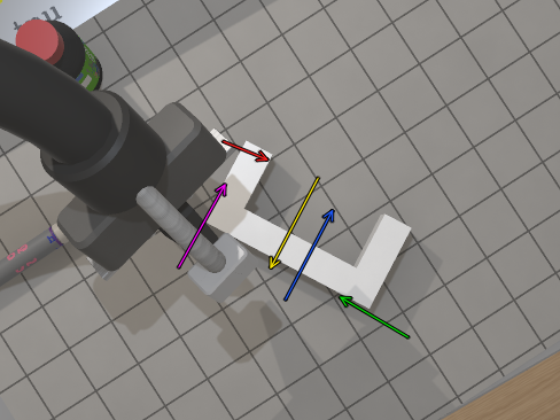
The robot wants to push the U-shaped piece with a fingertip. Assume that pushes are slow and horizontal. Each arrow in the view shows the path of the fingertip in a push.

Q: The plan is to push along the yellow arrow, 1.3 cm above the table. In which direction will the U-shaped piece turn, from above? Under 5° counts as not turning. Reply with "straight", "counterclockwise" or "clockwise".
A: counterclockwise
